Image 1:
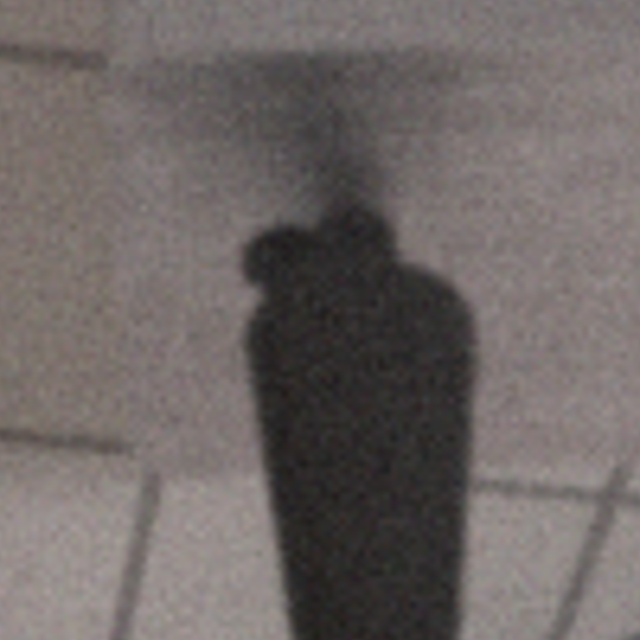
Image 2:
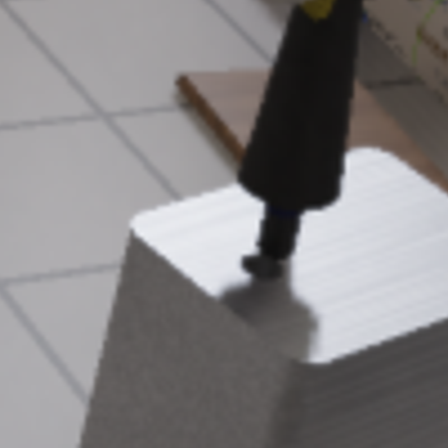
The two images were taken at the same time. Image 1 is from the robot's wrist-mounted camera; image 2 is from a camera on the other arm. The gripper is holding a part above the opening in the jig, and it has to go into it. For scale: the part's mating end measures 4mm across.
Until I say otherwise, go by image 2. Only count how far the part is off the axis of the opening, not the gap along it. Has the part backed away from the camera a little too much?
Yes

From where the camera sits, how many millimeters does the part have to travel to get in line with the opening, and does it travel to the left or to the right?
0.8 mm, to the left

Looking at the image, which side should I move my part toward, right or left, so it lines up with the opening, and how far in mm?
Left, 0.8 mm

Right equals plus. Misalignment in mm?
0.8 mm

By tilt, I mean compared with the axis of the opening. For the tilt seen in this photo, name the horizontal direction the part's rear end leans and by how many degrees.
Left, 3°

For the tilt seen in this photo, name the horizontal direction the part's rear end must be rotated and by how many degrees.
Right, 3°
